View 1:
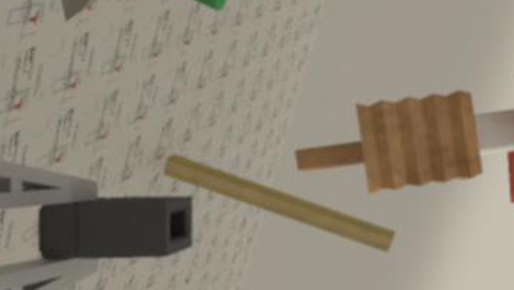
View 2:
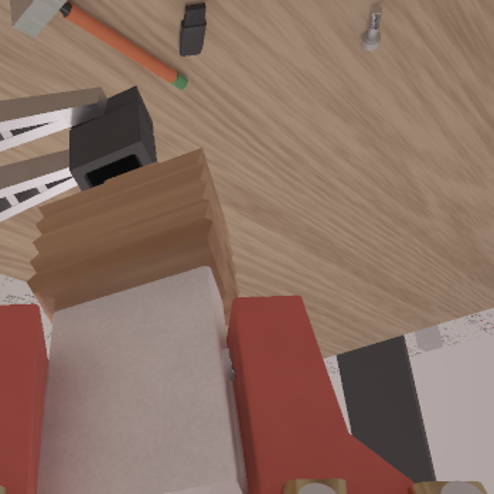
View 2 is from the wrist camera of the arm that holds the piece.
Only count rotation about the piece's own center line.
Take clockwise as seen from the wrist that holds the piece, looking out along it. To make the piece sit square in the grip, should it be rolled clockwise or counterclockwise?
clockwise
